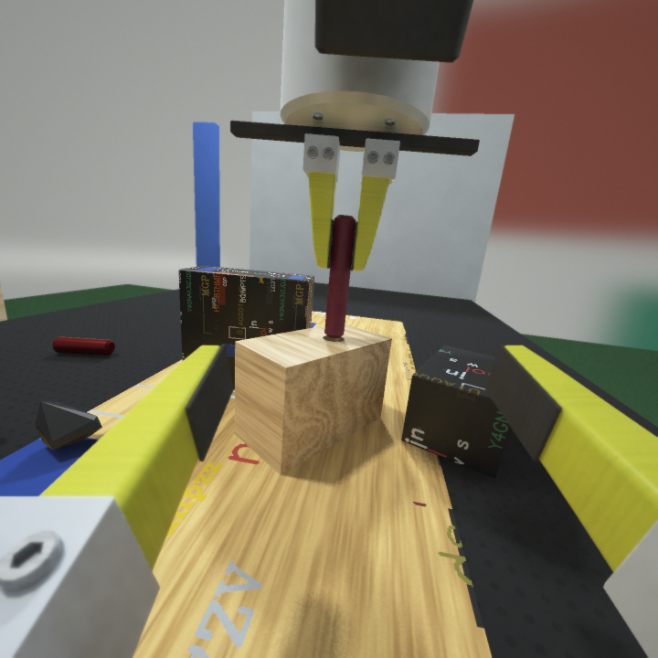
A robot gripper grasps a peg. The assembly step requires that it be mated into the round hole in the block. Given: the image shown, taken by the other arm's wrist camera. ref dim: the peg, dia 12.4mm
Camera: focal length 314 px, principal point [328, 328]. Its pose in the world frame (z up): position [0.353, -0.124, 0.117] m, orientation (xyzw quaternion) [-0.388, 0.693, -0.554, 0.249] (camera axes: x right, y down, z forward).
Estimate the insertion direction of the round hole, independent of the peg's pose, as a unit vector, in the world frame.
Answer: [0.00, 0.00, -1.00]
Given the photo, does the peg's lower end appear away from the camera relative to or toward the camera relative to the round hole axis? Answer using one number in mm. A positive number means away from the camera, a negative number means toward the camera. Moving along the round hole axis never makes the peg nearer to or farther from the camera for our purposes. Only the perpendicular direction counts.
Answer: 0.0
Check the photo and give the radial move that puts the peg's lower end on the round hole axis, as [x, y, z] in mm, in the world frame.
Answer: [0.1, 0.1, 0.0]
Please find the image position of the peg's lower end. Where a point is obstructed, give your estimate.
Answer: [333, 336]
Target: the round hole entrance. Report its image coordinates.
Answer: [333, 338]
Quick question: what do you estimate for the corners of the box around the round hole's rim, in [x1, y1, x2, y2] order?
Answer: [322, 335, 344, 341]
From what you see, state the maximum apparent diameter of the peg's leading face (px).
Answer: 13 px
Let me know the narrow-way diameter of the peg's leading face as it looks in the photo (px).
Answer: 4 px
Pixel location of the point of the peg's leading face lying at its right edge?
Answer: [340, 336]
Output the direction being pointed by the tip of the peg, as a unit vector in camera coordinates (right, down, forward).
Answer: [-0.09, 0.96, 0.26]
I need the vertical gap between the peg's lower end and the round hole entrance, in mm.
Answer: 1.5 mm
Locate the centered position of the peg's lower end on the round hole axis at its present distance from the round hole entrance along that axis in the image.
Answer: [333, 336]
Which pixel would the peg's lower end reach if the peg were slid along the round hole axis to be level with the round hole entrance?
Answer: [333, 338]
